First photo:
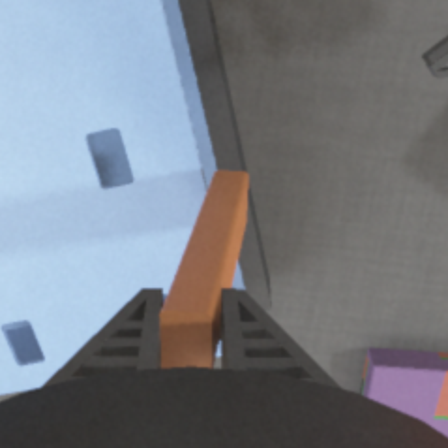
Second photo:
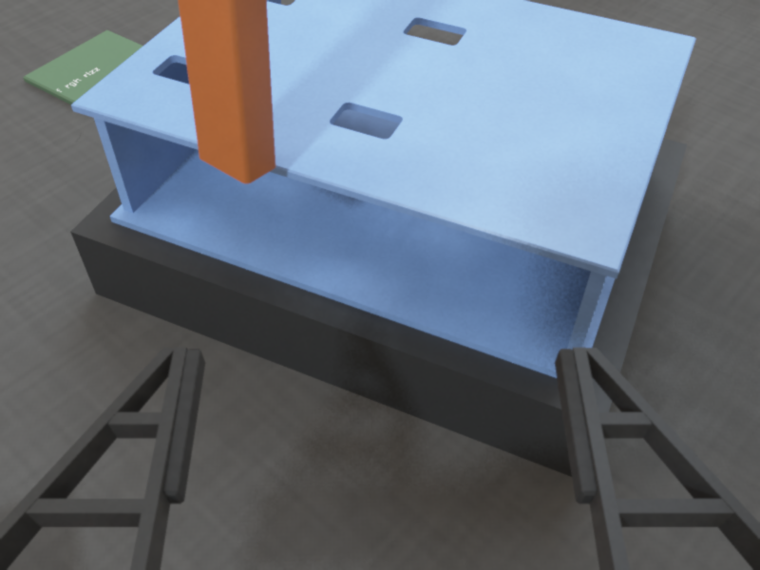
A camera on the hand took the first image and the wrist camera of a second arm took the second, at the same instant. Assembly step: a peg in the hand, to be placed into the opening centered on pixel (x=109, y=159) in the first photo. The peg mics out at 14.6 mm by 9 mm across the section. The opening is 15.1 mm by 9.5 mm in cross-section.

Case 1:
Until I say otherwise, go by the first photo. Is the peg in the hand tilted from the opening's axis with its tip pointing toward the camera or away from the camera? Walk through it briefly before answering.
Tip at [230, 198]
50 mm back along its center line: [204, 286]
If it were straight, that would be at [226, 283]
The difference has a component of 9.2 px away from the camera
At about 4.51 px/mm, that's 9.2 / 4.51 = 2.0 mm
Its tail end leans asin(2.0 / 50) = 2° that way, so its tip points toward the camera
Final answer: toward
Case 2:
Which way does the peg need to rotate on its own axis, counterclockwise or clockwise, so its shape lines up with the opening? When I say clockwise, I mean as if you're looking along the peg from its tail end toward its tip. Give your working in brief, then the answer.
Across its tip, its midline runs from [212, 197] to [247, 199]
Matched to the opening, that would run from [213, 201] to [247, 195]
So it's rolled about 14° clockwise
Final answer: counterclockwise
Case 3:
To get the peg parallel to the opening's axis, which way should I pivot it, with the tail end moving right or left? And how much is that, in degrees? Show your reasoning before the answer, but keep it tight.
Tip at [230, 198]
50 mm back along its center line: [204, 286]
If it were straight, that would be at [226, 283]
The difference has a component of 19.8 px left
At about 4.95 px/mm, that's 19.8 / 4.95 = 4.0 mm
Its tail end leans asin(4.0 / 50) = 5° that way, so its tip points right
Final answer: 5° right
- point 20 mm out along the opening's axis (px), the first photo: [96, 183]
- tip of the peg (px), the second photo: [237, 161]
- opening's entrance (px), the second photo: [366, 120]
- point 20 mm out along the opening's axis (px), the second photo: [365, 40]
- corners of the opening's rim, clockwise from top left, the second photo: [345, 101], [404, 117], [388, 140], [327, 123]
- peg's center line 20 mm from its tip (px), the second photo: [229, 73]
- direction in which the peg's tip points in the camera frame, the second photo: [-0.05, 0.72, 0.69]
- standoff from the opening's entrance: 3.8 mm
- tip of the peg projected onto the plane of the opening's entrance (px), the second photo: [239, 175]
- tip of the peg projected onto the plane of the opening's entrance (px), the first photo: [230, 193]
